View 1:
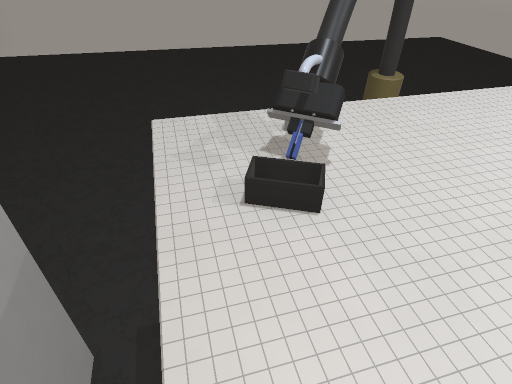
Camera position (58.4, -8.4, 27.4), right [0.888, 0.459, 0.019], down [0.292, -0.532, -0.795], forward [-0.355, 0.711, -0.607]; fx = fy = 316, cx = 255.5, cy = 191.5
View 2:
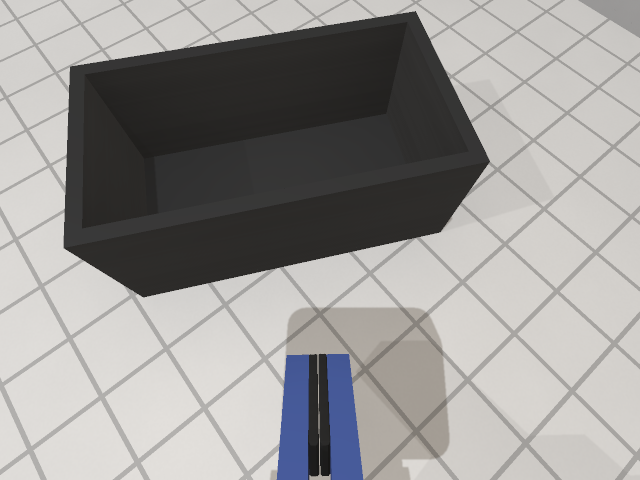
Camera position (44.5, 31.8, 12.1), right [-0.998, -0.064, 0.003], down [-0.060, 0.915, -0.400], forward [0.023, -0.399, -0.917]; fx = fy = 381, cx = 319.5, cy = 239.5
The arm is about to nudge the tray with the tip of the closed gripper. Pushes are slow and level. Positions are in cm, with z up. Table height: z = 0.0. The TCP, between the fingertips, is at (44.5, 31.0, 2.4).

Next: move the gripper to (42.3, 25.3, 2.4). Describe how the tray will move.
It slides, and turns counterclockwise by about 15° (seen from above).

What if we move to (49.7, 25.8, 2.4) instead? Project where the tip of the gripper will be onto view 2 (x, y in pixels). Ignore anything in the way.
(157, 176)
